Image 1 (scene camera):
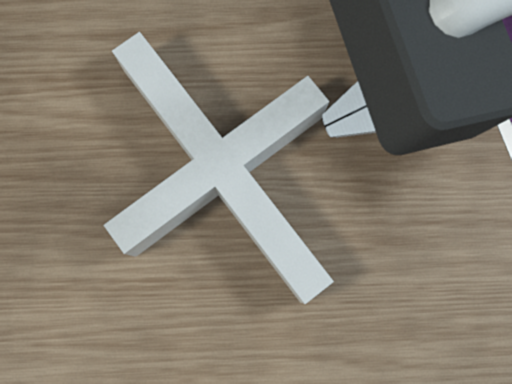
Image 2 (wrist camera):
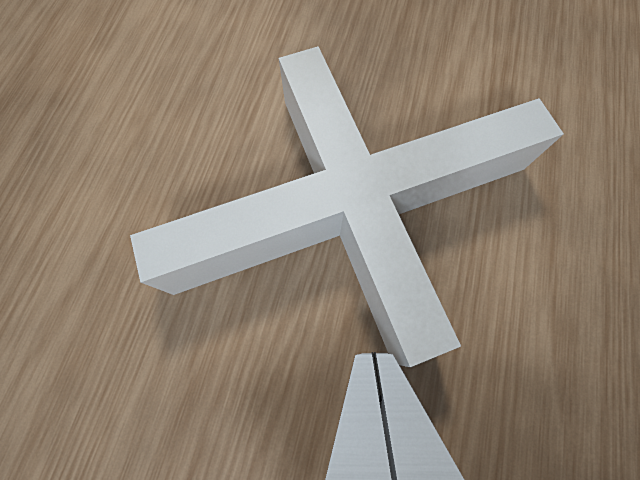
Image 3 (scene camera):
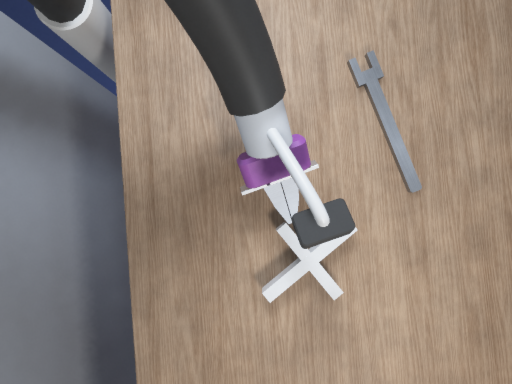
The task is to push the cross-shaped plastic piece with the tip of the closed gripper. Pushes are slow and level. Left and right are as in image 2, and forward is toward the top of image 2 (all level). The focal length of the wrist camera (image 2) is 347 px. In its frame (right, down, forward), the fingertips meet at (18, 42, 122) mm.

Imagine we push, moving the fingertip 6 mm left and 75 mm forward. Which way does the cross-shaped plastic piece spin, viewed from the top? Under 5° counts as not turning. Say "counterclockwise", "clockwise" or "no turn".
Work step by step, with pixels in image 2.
The push goes from (372, 359) to (349, 169).
In image 2, it goes mostly up.
The center of mass is at (353, 198).
The push's line passes through the center of mass.
Pushing up, through the center of mass, slides it with almost no turn.
Answer: no turn
